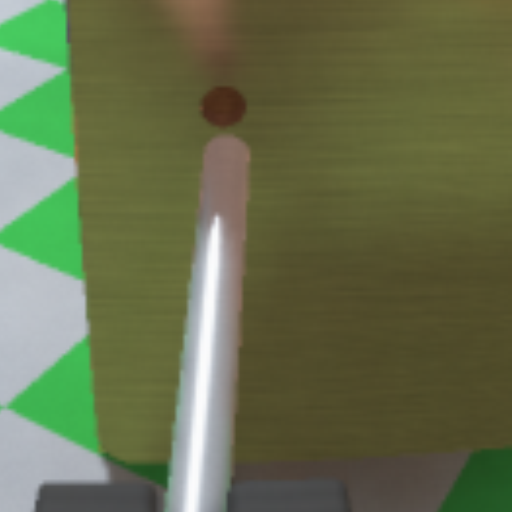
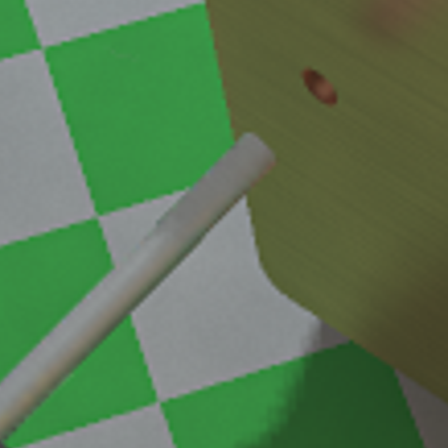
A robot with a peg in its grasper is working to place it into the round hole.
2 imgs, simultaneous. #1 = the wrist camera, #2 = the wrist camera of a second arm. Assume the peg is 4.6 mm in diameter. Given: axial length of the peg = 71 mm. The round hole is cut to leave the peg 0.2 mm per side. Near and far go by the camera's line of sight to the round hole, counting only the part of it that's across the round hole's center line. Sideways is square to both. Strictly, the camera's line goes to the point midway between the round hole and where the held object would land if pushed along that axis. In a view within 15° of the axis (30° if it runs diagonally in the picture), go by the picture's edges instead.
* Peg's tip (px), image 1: (226,153)
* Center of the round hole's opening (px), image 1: (223,107)
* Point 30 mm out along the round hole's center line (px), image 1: (235,272)
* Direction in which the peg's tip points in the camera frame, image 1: [0.08, -0.50, 0.86]
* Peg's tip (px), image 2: (261,148)
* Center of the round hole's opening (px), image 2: (319,87)
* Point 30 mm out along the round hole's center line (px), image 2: (145,272)
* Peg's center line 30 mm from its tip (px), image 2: (71,342)
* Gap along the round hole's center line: 10.4 mm
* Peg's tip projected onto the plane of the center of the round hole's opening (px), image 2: (319,86)
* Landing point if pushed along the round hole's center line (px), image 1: (223,105)

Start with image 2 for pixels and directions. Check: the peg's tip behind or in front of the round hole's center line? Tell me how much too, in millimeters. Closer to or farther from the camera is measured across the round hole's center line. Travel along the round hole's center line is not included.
In front, 0.2 mm

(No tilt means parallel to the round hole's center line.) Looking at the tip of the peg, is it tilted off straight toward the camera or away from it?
Toward

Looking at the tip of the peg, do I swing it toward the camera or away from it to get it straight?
Away

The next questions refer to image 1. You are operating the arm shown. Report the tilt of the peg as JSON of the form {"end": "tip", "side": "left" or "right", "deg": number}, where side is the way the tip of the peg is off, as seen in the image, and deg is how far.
{"end": "tip", "side": "right", "deg": 5}
